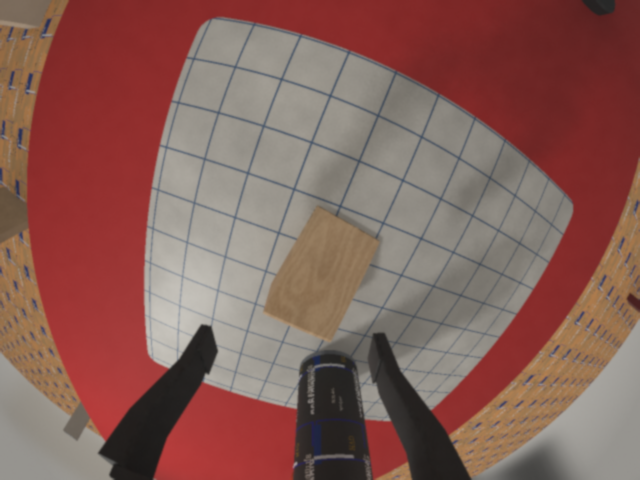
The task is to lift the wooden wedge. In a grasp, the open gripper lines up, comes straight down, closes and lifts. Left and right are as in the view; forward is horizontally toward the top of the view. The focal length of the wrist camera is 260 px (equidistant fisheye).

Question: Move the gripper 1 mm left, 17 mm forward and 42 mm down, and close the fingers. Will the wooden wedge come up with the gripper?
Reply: No

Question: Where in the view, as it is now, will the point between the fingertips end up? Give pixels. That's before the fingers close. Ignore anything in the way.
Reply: (293, 275)

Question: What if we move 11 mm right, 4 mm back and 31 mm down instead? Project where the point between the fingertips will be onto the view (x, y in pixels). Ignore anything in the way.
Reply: (313, 313)

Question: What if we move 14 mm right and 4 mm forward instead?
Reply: (317, 340)

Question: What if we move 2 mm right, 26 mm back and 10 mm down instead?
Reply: (298, 363)

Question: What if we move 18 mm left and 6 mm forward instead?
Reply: (254, 335)
